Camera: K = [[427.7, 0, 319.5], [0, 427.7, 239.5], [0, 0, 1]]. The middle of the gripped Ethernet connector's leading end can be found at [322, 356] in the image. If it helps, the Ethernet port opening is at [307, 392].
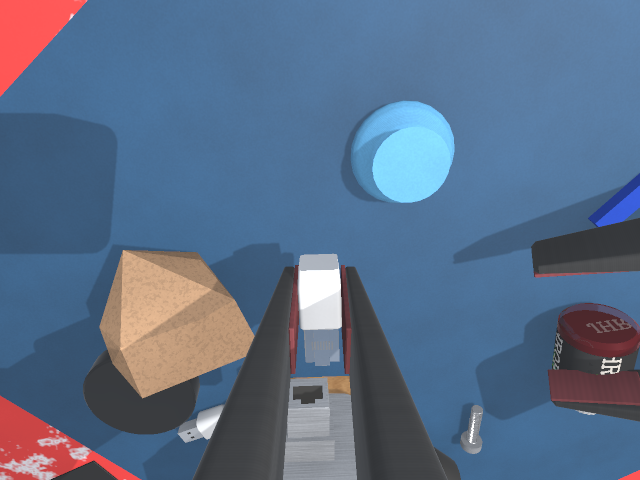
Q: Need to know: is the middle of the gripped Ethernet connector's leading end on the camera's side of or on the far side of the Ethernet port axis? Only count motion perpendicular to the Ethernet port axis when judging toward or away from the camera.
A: camera's side

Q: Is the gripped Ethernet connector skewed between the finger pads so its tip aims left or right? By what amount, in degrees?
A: right, 2 degrees

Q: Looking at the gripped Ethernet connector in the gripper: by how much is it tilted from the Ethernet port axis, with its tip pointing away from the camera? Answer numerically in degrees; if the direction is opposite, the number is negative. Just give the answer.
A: -8

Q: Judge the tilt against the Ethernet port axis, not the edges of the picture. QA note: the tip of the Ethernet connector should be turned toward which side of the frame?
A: Left

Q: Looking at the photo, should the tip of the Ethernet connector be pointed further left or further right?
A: It should be pointed further left.
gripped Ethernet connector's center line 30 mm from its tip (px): [319, 278]
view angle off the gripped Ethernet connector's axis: 55 degrees
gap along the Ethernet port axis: 28.1 mm
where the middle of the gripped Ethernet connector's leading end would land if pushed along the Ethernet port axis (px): [322, 413]
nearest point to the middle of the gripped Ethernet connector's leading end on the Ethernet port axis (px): [306, 337]
